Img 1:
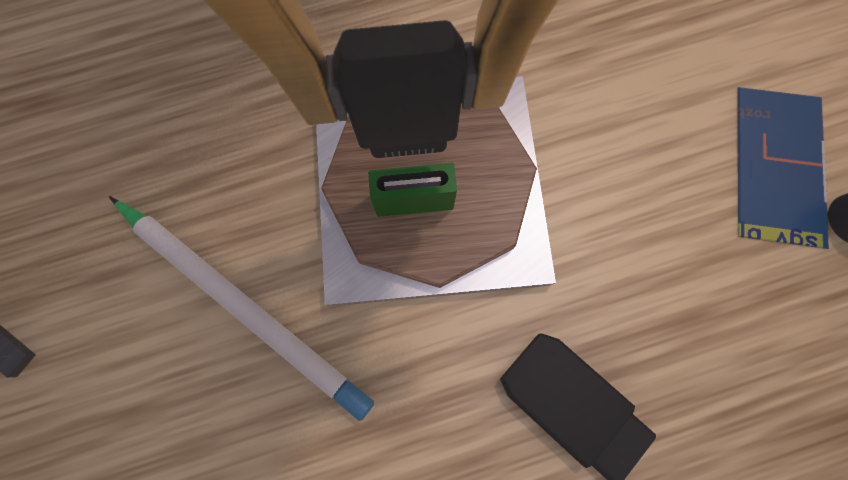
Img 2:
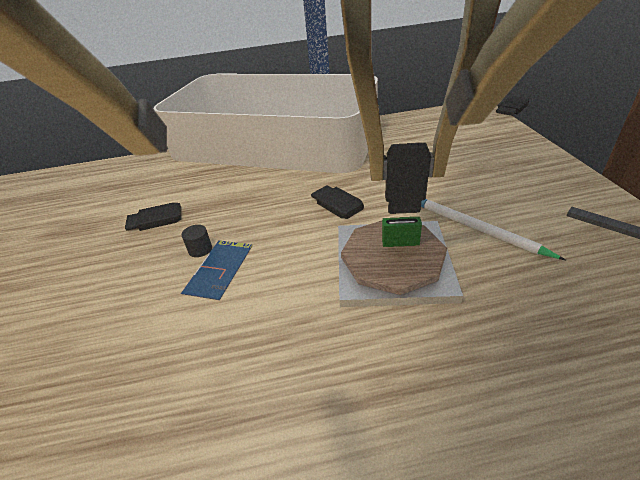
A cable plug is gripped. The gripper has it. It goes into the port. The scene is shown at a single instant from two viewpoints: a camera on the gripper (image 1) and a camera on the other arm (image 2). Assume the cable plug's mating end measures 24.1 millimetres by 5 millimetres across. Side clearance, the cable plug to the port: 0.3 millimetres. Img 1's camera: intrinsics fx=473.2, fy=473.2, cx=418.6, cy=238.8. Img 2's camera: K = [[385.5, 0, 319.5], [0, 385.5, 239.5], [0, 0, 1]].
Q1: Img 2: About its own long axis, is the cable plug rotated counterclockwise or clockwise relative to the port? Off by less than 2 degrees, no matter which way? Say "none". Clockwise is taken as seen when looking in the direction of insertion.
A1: none
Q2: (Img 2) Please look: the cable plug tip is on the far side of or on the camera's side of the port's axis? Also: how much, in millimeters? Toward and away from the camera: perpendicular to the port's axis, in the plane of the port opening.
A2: camera's side, 5.8 mm
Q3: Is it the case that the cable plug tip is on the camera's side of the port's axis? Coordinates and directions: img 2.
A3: yes
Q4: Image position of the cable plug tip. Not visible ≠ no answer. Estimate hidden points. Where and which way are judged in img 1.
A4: (408, 148)
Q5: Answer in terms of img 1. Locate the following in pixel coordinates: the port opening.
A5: (412, 180)
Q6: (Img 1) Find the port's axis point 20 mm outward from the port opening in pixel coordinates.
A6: (410, 157)
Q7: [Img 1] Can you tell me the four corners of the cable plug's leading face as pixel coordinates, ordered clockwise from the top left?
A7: (370, 144), (445, 137), (447, 152), (372, 159)
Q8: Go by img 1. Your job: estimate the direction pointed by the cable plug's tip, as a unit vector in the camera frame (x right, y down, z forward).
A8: [0.02, 0.23, 0.97]
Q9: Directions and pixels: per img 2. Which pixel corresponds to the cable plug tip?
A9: (404, 211)
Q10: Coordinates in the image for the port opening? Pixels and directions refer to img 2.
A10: (401, 221)
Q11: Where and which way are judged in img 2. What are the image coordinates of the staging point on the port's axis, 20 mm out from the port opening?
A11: (403, 199)
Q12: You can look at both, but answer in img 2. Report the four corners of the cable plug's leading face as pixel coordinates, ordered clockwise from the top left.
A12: (387, 210), (419, 208), (420, 212), (388, 214)
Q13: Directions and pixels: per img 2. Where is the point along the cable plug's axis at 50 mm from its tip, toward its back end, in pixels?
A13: (408, 150)
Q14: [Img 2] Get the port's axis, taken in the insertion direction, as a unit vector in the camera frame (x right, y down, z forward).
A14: [0.08, 0.76, 0.64]
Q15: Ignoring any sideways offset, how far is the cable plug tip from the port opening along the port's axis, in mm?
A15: 13.5 mm
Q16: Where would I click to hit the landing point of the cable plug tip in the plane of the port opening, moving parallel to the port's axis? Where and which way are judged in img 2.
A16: (403, 225)
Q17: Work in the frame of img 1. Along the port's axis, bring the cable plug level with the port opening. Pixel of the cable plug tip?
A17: (410, 164)
